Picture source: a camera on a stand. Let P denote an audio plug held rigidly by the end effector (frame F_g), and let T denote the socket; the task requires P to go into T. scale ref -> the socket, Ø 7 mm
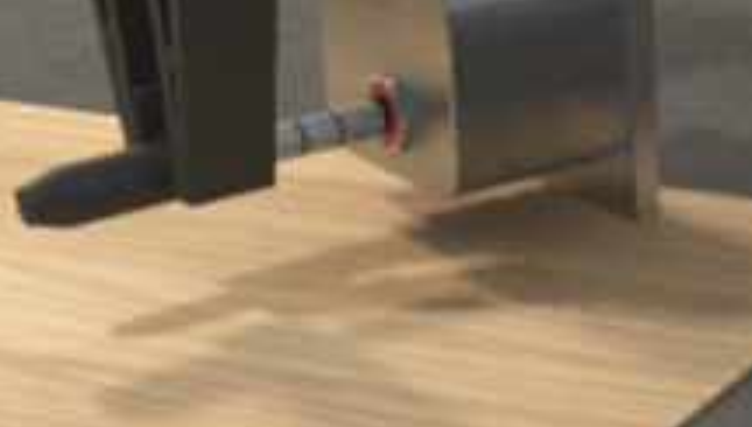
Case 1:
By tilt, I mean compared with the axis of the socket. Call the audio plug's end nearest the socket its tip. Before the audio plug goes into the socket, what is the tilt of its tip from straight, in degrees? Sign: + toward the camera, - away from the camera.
-3°
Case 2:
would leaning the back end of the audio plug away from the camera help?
yes
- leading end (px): (379, 118)
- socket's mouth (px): (384, 114)
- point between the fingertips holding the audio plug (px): (203, 182)
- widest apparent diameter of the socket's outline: 41 px
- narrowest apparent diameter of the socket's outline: 18 px
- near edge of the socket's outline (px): (392, 112)
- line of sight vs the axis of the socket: 63°
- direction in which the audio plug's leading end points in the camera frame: [0.82, -0.33, 0.47]
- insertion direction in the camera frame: [0.85, -0.31, 0.43]
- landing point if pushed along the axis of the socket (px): (388, 116)
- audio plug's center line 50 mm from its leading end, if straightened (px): (119, 178)
